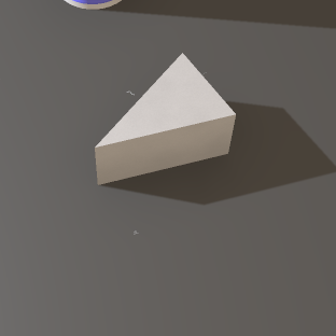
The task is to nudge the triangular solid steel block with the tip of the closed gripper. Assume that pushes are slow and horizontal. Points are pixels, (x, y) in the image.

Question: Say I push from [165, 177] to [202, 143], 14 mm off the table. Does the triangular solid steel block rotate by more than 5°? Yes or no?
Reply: Yes
